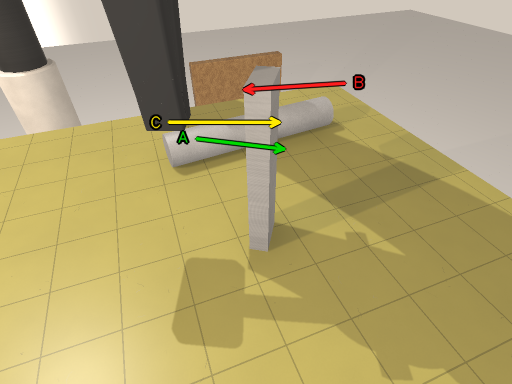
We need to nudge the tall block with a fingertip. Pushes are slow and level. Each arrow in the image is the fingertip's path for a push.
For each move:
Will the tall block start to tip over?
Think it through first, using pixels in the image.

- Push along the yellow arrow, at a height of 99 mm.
Center of mass: [262, 171]
Path: [169, 122] to [279, 122]
The push is 99 mm up, and the edge of the base is 8 mm past the center of mass.
Tipping takes table friction over about 0.1, and most tables have more.
Answer: Yes.
